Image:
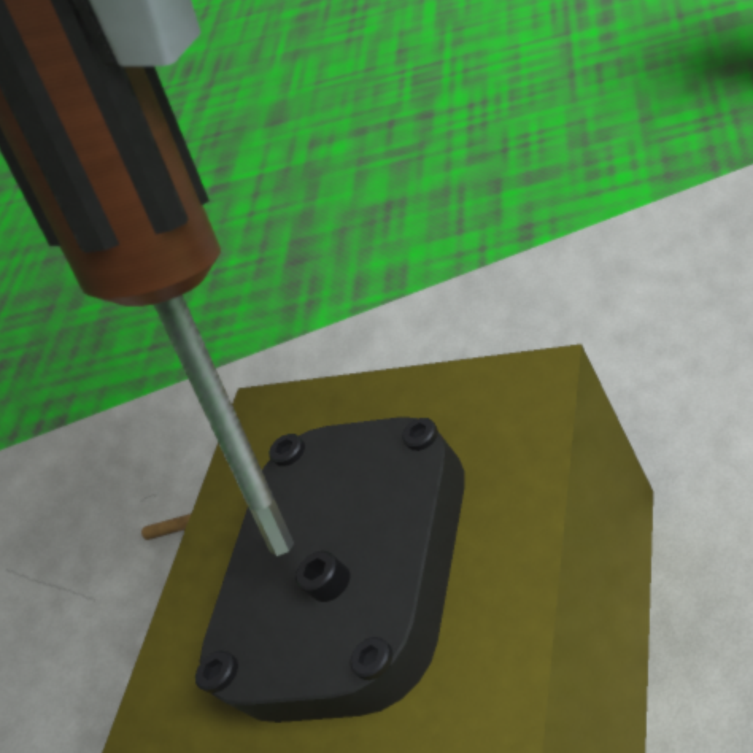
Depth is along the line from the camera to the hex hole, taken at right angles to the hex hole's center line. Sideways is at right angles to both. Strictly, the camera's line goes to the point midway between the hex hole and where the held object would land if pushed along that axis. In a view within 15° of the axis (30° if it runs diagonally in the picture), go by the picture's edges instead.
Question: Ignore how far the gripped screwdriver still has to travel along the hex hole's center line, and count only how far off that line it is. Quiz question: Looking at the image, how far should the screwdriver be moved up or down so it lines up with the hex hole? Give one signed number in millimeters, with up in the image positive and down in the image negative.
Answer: +1 mm
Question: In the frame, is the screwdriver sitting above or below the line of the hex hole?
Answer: Below
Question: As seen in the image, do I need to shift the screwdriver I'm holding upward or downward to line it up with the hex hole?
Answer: upward
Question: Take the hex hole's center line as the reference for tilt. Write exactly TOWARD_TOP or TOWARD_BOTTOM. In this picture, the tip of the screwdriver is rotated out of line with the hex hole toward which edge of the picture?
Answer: TOWARD_BOTTOM
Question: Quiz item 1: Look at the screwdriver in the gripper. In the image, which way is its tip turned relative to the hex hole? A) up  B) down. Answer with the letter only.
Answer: B
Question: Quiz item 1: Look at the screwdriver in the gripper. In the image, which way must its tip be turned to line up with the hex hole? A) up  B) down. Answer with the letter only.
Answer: A
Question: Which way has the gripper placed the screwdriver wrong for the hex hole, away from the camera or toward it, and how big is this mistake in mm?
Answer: Away from the camera, 1 mm.
